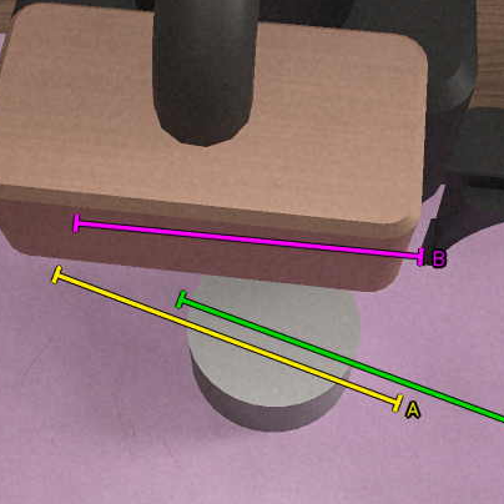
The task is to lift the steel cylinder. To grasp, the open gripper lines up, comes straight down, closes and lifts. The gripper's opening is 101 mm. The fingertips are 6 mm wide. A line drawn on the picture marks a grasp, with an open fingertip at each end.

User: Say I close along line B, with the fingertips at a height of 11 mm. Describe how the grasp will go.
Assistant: The fingers miss it, and close on air.
